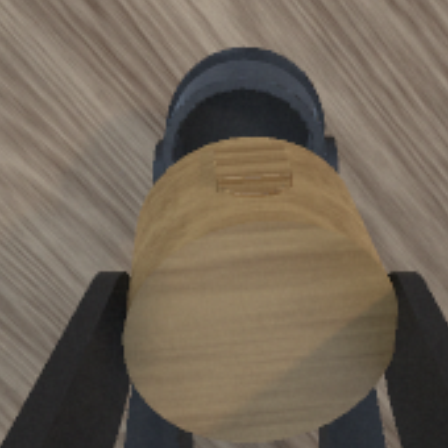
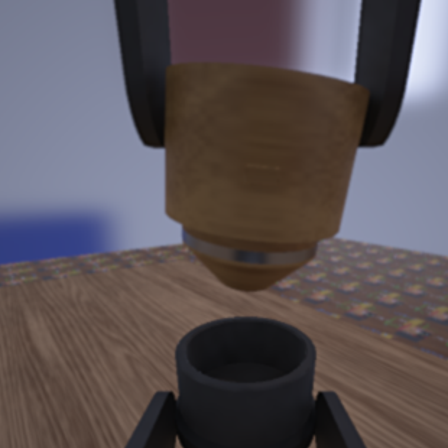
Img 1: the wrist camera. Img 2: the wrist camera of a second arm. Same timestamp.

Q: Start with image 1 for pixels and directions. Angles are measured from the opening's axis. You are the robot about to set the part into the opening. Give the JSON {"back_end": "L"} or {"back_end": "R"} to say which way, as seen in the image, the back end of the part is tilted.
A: {"back_end": "R"}
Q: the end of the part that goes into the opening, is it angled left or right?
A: left
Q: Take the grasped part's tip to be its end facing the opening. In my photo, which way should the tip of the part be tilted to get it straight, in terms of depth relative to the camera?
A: Away from the camera
